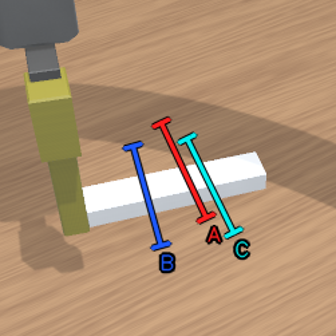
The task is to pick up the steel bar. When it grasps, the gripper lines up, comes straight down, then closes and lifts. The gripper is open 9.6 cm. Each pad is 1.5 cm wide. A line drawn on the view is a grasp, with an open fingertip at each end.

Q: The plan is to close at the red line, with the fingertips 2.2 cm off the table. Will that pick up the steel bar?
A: No
